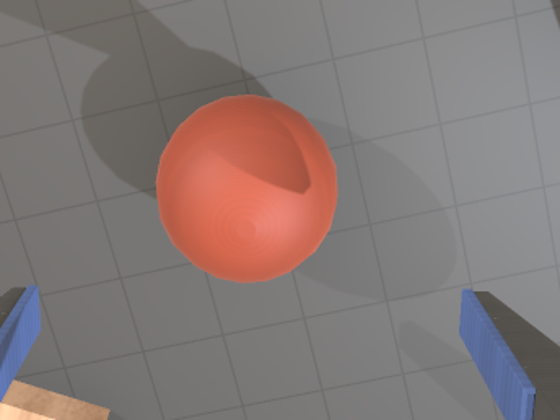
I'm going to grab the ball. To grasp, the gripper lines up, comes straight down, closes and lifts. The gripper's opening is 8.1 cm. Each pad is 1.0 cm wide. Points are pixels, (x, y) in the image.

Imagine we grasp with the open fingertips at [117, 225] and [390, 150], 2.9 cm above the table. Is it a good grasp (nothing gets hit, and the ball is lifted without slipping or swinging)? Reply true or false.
true
